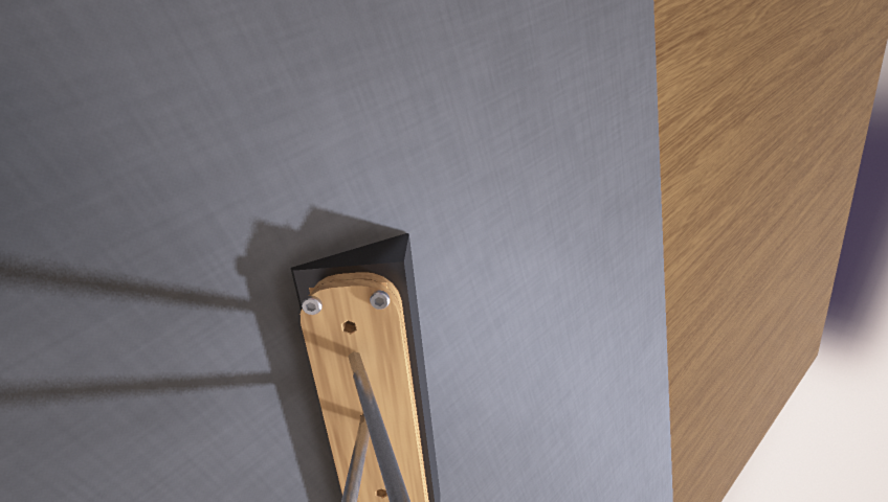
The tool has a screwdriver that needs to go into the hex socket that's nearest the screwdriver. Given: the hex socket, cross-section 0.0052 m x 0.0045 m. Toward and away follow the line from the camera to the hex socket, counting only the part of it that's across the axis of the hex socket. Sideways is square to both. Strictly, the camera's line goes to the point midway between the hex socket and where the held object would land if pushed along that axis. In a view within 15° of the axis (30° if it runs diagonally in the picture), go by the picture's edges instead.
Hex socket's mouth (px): (349,327)
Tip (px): (353,356)
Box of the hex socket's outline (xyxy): [342, 321, 356, 333]
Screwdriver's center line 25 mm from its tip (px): (370,408)
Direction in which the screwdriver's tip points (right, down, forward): [-0.38, -0.41, 0.83]
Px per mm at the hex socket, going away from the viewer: 2.5
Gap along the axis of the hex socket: 0.001 m
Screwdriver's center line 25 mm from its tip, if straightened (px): (338,408)
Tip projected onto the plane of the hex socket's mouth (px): (354,355)
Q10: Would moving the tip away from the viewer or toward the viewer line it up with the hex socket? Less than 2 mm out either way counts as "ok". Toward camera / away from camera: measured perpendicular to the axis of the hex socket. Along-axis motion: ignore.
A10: Toward
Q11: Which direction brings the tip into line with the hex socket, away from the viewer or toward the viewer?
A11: Toward
